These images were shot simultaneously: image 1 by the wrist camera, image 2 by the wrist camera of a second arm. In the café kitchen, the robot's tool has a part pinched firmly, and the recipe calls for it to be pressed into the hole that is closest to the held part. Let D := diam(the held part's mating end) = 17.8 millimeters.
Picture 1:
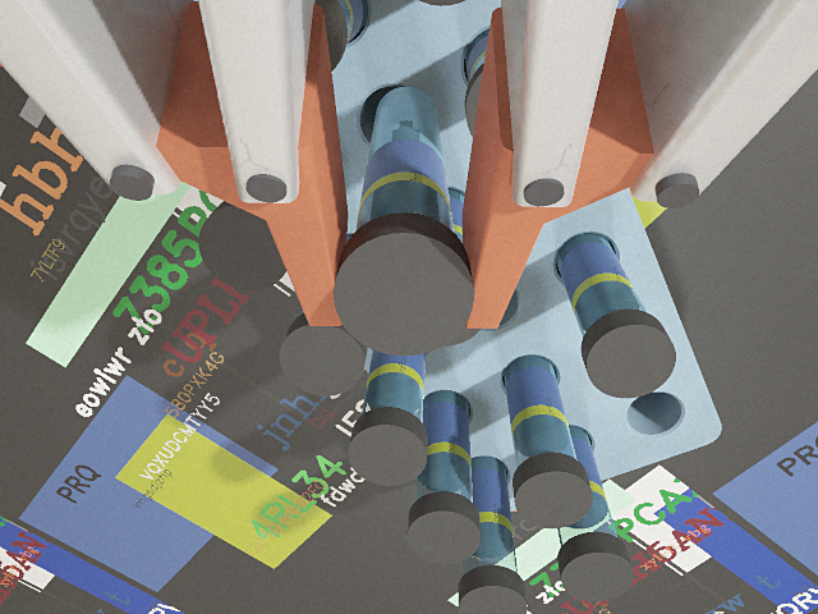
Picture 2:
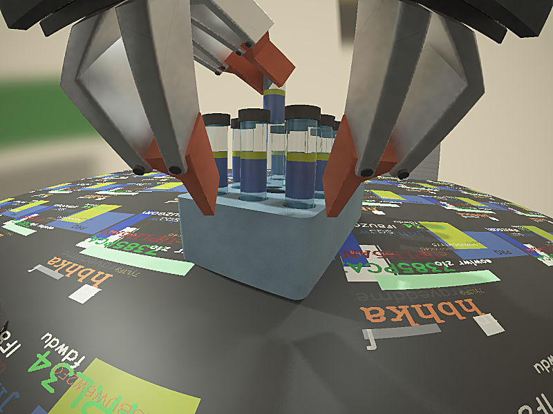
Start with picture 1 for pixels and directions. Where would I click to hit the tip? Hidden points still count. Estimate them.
(406, 117)

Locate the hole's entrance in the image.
(392, 120)

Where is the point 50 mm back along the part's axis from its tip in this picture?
(405, 174)

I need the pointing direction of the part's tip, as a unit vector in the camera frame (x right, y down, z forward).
[0.00, -0.50, 0.87]

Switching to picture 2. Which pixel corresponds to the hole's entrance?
(276, 190)

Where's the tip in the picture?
(272, 187)

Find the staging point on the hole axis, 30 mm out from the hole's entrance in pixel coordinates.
(277, 153)

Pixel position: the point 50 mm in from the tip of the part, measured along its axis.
(273, 125)

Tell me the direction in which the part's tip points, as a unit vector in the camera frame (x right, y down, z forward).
[-0.02, 0.98, 0.20]

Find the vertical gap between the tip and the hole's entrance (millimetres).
2.5 mm

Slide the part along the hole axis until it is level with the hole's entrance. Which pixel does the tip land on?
(272, 190)

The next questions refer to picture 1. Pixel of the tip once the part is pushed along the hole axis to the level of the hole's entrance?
(406, 115)

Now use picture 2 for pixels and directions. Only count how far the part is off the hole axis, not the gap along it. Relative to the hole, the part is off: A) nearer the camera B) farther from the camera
B

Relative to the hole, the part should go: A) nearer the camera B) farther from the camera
A

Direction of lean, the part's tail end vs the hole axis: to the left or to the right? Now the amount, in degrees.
0°

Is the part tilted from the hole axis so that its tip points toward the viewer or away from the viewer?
toward

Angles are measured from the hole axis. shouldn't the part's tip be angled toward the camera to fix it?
no

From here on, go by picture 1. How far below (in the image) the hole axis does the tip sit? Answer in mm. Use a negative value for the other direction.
-1.6

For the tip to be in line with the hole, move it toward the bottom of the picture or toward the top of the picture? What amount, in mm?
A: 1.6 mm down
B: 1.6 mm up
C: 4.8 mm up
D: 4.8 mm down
A
